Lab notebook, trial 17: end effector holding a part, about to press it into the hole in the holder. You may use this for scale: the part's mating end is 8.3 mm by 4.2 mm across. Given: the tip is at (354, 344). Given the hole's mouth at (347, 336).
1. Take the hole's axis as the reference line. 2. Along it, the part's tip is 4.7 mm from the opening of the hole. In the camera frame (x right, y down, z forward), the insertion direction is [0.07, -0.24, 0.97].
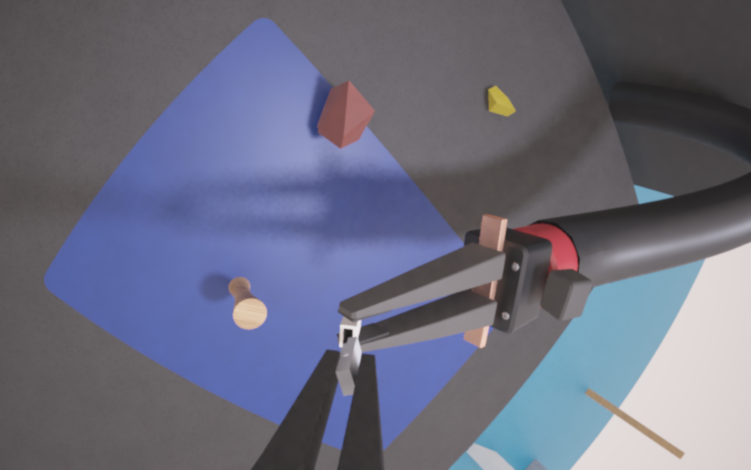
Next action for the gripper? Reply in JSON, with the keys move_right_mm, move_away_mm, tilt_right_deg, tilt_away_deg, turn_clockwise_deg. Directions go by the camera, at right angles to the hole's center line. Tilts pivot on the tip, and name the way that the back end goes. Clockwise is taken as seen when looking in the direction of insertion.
{"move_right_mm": -3.9, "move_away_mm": -0.3, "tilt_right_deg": 0, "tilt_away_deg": 2, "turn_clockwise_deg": 18}
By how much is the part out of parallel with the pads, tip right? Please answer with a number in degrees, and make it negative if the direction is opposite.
-1
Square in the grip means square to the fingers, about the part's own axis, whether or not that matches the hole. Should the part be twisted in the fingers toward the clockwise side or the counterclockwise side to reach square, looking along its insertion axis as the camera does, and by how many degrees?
the clockwise side, 18 degrees
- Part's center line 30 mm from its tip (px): (346, 381)
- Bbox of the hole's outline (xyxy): [342, 328, 353, 345]
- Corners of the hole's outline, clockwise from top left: (343, 328), (353, 329), (352, 345), (342, 344)
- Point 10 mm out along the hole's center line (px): (344, 347)
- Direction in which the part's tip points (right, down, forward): [0.05, -0.21, 0.98]
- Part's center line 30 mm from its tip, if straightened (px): (345, 383)
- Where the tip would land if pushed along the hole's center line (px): (356, 339)
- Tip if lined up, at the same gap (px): (346, 341)
